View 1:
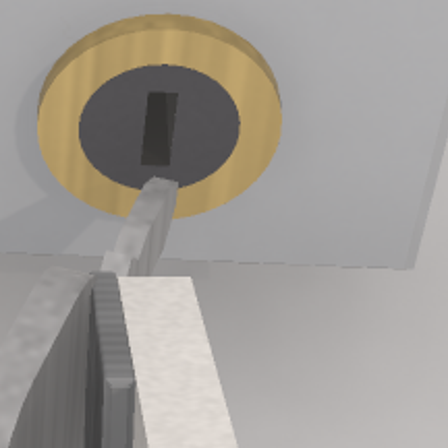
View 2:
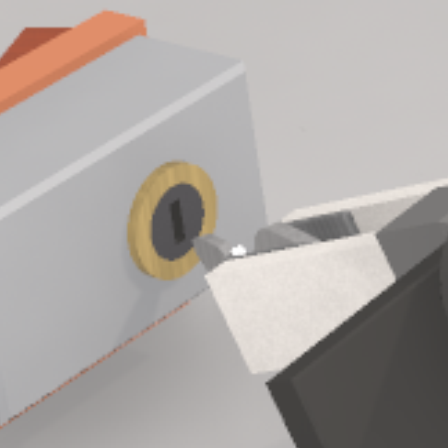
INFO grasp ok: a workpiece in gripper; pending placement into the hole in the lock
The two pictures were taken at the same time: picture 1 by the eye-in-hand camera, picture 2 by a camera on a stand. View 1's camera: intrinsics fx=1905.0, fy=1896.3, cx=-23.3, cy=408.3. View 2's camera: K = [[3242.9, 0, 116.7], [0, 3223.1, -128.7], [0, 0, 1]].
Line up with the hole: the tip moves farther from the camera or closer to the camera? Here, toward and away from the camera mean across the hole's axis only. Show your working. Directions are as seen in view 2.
View 2: tip at (198, 243), hole at (177, 221)
View 1: tip at (164, 190), hole at (159, 129)
Let g be the gap along the axis, d the offset away from view 2's camera, and s the offset downward in view 2
s ≈ 2.5 mm
In view 2 it looks 4.5 mm out along the axis: 0.77 g + 0.64 d = 4.5
In view 1 it looks 0.3 mm across the axis (right is positive): 0.73 d - 0.69 s = 0.3
Solving: g = 3.5 mm, d = 2.8 mm
Answer: closer

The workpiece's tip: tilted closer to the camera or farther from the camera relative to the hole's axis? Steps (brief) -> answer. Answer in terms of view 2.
If it were straight, the workpiece would be seen about 51° from end-on
It's seen about 33° from end-on
Its tail end leans 51 - 33 = 18° closer to the camera, so its tip points farther from the camera
Answer: farther

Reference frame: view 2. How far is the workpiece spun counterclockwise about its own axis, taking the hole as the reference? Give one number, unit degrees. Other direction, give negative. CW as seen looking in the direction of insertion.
1

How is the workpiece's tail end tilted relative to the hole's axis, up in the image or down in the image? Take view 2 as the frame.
down

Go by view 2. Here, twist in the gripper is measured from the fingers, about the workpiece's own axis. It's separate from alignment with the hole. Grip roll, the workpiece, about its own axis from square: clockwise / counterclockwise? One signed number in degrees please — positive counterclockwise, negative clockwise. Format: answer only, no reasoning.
-1
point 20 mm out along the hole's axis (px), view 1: (165, 292)
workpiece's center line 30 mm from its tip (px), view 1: (53, 409)
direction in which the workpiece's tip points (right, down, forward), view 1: [0.34, -0.62, 0.71]
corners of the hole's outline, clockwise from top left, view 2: (169, 204), (178, 198), (185, 239), (175, 245)
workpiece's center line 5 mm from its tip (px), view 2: (213, 250)
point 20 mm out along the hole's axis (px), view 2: (265, 247)
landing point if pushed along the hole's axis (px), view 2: (183, 238)
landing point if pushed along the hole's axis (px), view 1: (163, 162)
